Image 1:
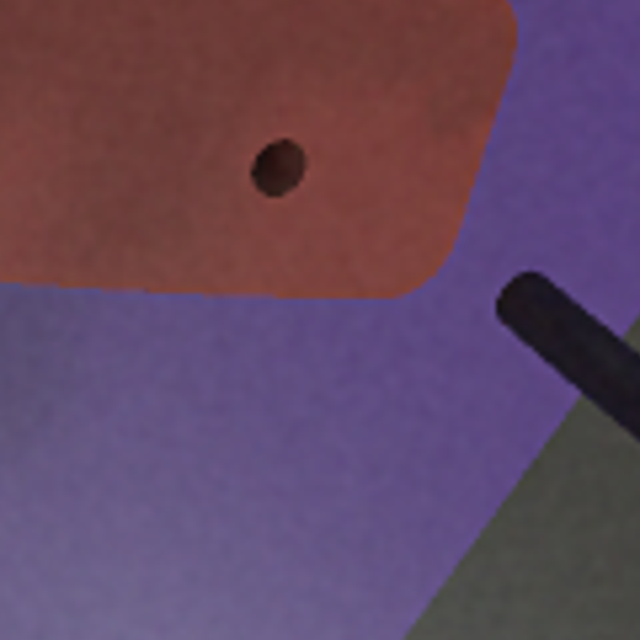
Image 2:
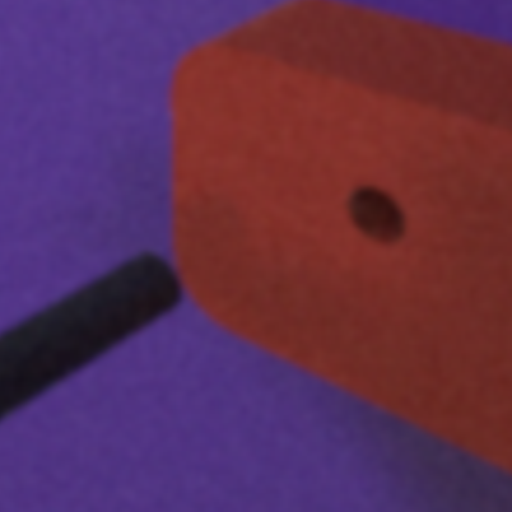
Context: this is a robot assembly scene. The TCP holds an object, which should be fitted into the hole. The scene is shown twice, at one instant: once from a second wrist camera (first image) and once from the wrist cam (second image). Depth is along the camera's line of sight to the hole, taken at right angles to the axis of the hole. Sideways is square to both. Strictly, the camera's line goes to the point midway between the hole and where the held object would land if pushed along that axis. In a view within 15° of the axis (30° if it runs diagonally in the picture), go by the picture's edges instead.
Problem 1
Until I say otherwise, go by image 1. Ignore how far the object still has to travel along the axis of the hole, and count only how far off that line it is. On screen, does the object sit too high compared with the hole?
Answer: Yes
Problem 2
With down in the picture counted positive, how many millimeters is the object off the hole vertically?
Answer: -7 mm
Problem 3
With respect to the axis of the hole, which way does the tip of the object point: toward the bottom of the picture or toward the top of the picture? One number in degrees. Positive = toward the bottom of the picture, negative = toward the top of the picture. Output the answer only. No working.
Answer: -2.1
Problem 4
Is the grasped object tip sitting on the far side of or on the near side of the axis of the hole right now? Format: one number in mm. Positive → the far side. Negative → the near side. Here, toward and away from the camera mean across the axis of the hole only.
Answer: 10
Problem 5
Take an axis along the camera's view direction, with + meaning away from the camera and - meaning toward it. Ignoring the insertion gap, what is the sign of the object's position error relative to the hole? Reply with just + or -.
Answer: +
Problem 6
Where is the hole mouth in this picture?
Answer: (279, 168)
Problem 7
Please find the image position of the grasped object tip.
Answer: (522, 298)
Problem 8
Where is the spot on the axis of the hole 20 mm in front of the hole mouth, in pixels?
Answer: (365, 249)
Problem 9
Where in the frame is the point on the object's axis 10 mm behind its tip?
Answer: (579, 347)
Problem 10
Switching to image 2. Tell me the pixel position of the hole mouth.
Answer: (376, 215)
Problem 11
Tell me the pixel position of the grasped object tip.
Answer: (155, 281)
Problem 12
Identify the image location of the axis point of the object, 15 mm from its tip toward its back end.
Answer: (83, 325)
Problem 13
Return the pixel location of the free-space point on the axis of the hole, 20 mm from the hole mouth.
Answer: (302, 273)
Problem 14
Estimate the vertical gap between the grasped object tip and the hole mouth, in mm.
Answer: 33
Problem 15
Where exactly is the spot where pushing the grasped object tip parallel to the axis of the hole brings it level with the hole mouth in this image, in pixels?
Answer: (288, 189)
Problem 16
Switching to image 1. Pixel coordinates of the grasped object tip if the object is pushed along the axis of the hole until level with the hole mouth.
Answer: (363, 167)
